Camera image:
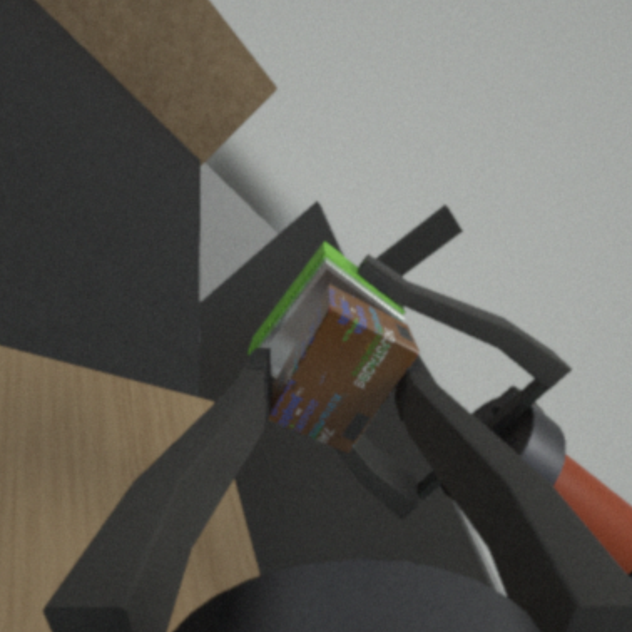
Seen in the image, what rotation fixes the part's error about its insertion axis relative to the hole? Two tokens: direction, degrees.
clockwise 8.7
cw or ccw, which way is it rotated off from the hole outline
ccw
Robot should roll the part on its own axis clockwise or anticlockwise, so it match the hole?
clockwise
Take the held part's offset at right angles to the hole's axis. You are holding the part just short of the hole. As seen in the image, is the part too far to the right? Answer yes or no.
Yes
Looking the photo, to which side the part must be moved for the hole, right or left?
Left
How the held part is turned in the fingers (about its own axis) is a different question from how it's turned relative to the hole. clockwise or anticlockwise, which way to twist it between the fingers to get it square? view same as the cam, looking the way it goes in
anticlockwise
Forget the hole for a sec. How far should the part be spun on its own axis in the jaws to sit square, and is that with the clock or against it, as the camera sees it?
27.3 degrees against the clock
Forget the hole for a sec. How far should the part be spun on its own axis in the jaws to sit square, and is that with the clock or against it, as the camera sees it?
27.3 degrees against the clock
